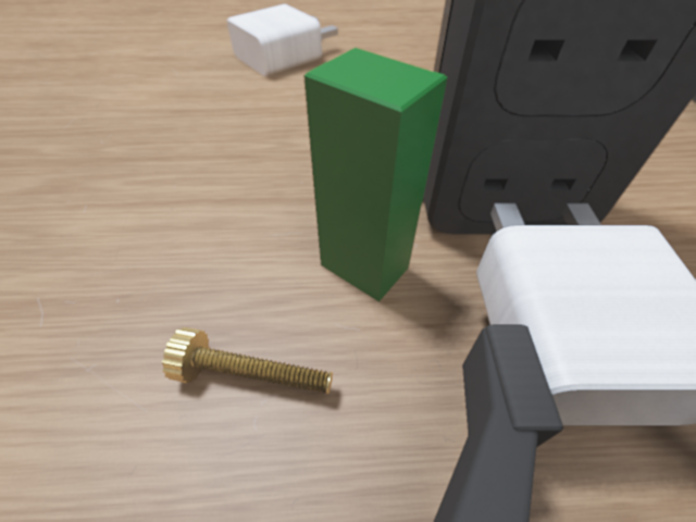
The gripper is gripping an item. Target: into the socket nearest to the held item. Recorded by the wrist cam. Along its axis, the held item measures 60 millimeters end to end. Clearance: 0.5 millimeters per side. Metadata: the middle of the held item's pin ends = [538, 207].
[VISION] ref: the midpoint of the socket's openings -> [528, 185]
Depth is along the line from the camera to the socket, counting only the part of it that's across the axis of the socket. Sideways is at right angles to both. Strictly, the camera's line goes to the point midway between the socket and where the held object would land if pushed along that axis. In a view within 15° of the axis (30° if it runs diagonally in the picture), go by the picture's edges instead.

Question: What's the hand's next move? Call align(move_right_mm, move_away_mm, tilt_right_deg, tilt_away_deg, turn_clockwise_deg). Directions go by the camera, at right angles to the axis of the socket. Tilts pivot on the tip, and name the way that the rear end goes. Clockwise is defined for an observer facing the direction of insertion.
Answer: align(0.3, 0.2, 0, 0, 0)
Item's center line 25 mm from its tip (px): [569, 271]
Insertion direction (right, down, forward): [0.00, -0.77, 0.64]
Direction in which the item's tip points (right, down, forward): [0.00, -0.77, 0.64]
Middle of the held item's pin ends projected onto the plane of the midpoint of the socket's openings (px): [527, 185]
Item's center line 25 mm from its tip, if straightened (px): [569, 271]
